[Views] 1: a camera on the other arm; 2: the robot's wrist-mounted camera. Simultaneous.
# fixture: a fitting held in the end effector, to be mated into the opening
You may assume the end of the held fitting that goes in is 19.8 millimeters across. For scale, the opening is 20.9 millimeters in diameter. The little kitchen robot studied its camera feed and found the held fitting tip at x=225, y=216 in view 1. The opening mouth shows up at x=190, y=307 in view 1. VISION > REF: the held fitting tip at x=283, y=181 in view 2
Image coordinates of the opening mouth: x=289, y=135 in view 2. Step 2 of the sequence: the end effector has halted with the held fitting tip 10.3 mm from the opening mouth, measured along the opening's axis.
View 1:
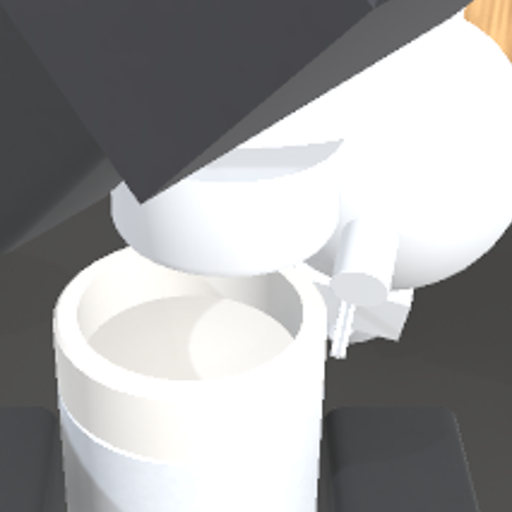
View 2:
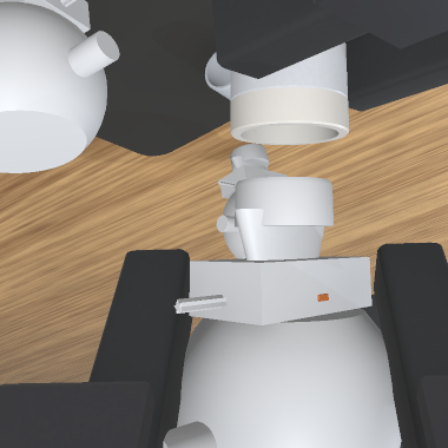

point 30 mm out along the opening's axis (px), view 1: x=187, y=0
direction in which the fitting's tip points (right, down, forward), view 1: [0.00, 0.89, 0.45]
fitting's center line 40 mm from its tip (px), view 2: x=286, y=393
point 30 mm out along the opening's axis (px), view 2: x=292, y=281
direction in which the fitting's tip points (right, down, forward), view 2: [-0.01, -0.98, 0.20]
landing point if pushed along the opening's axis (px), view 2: x=282, y=132
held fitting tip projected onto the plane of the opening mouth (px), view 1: x=224, y=312
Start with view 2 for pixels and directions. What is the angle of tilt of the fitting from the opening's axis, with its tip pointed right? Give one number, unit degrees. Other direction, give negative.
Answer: 0
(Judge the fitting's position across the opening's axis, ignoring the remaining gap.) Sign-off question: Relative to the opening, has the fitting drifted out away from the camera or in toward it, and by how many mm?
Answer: In toward the camera, 3 mm
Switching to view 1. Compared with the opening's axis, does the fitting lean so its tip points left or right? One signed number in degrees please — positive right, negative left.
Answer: 0
